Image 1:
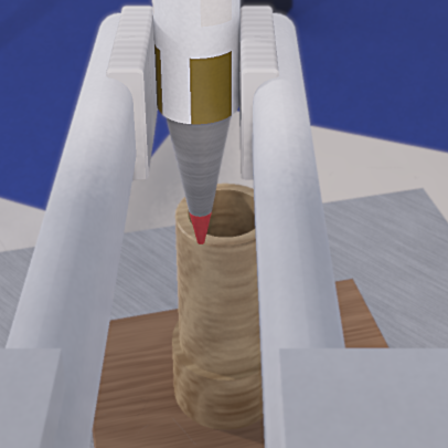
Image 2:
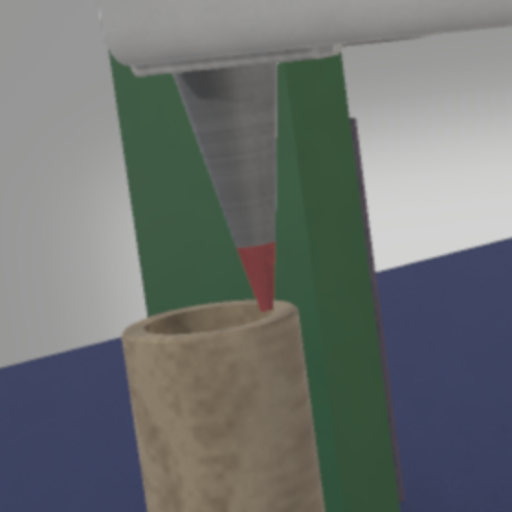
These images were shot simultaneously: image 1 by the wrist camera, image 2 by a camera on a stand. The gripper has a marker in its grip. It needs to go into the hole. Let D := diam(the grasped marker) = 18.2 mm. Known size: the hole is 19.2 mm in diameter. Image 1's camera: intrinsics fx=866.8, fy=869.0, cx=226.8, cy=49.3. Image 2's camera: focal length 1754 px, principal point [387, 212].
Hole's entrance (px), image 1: [225, 212]
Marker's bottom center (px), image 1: [200, 242]
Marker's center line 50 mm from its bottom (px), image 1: [197, 52]
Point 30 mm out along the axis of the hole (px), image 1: [225, 112]
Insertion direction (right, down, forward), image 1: [0.00, 0.89, 0.46]
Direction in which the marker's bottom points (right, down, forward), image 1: [0.00, 0.90, 0.43]
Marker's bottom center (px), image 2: [267, 310]
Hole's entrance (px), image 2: [209, 318]
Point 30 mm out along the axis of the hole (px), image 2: [180, 114]
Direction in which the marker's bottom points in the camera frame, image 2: [0.16, 0.98, 0.12]
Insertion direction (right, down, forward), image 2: [0.12, 0.98, 0.13]
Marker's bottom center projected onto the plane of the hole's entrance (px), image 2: [269, 327]
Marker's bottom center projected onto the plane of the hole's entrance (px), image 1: [201, 250]
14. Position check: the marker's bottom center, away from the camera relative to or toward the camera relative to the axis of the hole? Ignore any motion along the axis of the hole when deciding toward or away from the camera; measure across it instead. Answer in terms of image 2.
Toward
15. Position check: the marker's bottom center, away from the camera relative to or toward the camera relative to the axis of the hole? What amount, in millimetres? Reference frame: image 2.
Toward, 13 mm
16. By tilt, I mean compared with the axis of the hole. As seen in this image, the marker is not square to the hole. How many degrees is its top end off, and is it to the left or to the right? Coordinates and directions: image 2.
2 degrees, to the left
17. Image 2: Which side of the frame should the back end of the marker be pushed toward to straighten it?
Right
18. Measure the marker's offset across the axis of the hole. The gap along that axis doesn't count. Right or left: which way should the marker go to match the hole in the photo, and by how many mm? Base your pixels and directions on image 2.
Left, 8 mm
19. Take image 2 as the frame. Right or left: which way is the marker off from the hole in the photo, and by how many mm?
Right, 8 mm
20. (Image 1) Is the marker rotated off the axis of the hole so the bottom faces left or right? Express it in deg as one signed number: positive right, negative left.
0
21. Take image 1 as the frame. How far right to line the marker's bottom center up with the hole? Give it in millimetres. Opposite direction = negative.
6
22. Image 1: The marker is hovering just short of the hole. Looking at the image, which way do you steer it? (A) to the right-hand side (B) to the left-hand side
A
